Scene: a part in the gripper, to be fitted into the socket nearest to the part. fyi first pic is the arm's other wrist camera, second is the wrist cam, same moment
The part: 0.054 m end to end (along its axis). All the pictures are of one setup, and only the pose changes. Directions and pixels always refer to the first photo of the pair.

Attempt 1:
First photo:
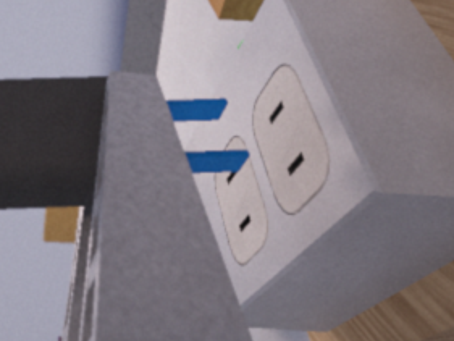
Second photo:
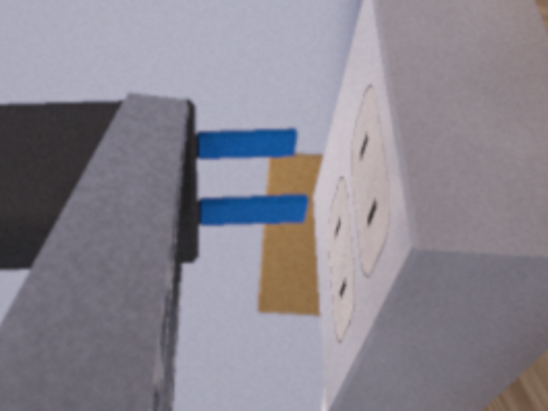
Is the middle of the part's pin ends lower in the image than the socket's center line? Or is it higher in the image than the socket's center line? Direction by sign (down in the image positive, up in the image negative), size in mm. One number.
-0.1

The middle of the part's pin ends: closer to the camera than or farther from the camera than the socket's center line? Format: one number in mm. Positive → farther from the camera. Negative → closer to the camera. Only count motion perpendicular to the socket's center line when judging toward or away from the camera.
-0.1

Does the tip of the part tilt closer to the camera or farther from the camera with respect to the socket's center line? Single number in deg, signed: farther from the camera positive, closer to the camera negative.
2

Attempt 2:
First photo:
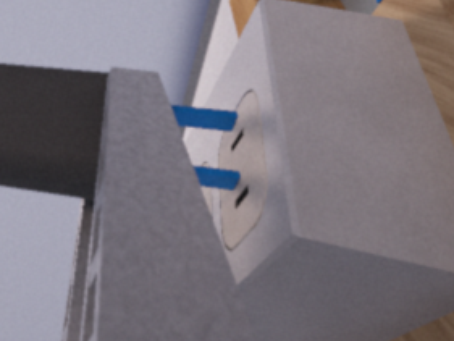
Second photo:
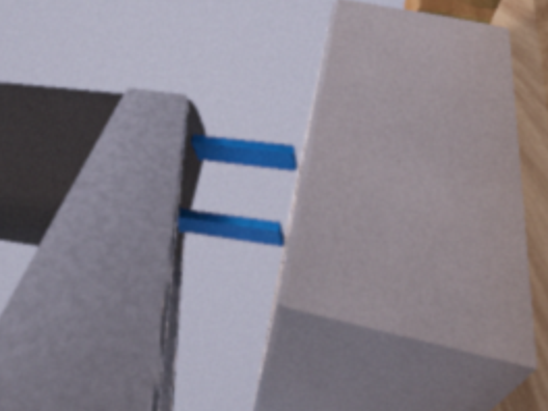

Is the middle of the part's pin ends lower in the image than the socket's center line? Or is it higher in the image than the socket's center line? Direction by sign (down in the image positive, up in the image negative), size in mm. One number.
-3.2

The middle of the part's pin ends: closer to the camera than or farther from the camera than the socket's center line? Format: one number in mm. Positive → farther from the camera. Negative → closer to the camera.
0.6

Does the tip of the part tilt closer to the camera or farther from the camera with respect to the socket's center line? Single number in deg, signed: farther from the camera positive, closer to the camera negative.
-8

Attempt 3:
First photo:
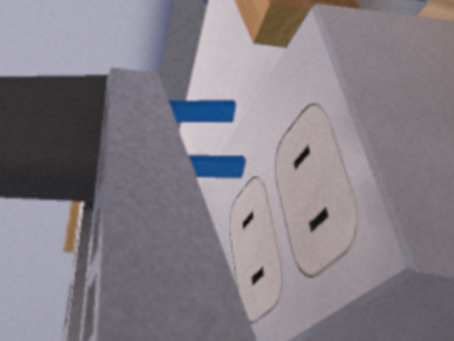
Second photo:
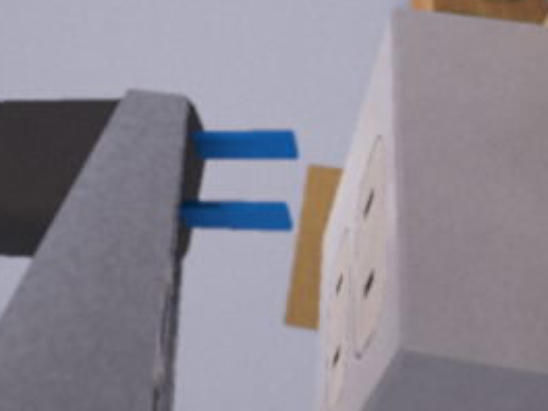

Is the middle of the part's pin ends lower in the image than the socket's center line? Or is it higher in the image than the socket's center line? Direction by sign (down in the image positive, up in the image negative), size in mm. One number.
-7.2

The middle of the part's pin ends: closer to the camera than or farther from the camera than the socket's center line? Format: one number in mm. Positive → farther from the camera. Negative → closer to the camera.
4.5

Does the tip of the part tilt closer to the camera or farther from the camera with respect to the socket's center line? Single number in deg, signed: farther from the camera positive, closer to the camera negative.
-12

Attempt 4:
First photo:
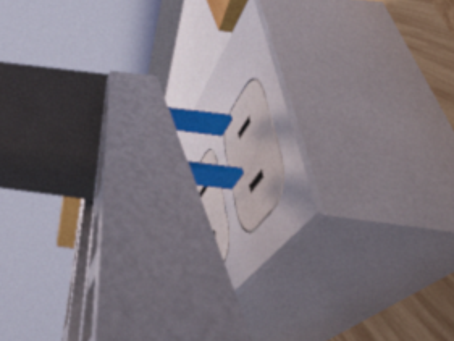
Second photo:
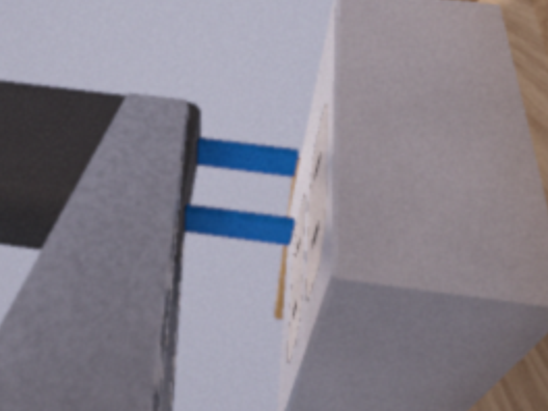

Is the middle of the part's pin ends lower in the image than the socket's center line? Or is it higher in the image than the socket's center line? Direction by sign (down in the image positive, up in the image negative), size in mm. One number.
0.0

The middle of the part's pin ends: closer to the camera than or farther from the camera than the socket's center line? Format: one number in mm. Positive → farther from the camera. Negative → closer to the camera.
0.0

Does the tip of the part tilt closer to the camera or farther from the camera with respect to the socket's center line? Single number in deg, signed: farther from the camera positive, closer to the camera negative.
0
